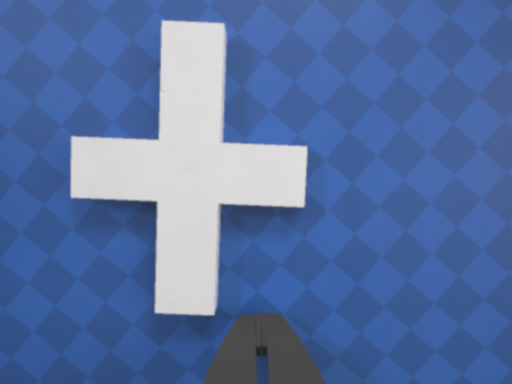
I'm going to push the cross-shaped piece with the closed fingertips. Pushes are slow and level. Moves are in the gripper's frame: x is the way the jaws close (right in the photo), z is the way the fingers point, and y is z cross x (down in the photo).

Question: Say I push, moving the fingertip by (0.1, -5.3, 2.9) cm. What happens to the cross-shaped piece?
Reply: It slides, and turns counterclockwise by about 20° (seen from above).

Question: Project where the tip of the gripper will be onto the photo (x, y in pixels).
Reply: (258, 160)

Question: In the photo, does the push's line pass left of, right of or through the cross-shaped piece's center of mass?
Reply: Right of it
